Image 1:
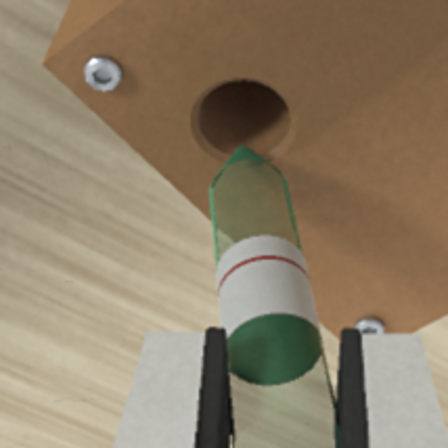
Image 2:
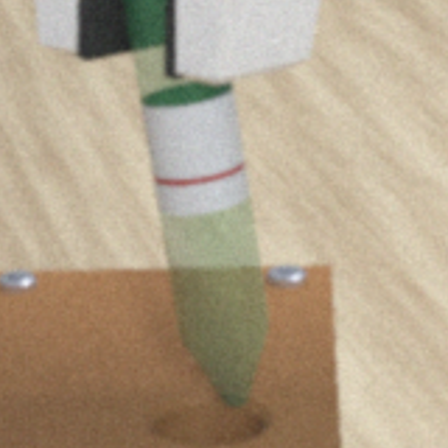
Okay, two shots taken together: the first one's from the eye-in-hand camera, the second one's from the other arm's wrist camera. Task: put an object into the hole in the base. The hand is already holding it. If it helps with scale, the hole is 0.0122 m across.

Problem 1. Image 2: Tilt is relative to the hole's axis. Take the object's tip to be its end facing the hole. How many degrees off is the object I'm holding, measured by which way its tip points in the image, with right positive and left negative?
7°

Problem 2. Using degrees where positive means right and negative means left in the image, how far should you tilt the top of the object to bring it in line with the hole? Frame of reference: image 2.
7°

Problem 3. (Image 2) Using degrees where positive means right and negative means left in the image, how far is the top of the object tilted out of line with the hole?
-7°

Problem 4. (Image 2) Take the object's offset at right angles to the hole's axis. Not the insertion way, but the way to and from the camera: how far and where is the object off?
3.4 mm too far from the camera

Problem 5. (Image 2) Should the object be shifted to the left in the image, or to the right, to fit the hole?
It should be shifted to the left.

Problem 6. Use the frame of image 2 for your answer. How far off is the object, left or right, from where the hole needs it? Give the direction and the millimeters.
3.1 mm right

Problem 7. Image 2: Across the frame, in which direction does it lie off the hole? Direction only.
right

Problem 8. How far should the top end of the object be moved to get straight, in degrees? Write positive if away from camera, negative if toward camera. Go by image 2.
-3°

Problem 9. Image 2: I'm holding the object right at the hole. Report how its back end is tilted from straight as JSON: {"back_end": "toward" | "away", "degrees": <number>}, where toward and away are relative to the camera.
{"back_end": "away", "degrees": 3}
